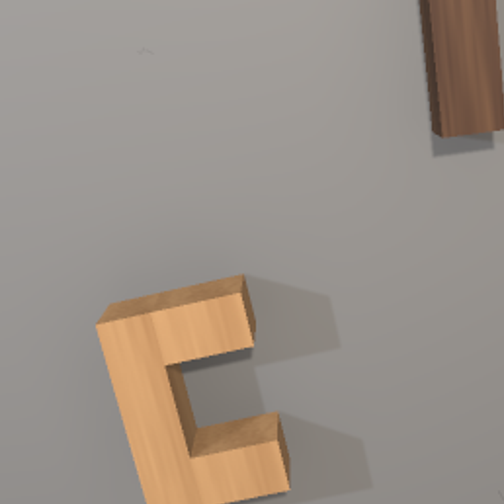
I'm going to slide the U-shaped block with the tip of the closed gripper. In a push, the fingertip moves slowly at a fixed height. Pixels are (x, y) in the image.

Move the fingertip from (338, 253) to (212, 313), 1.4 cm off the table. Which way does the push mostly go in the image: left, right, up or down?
left

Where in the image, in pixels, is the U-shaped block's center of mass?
(187, 397)

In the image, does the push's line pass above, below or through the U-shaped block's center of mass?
Above it

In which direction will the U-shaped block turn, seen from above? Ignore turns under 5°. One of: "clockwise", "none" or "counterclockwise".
counterclockwise
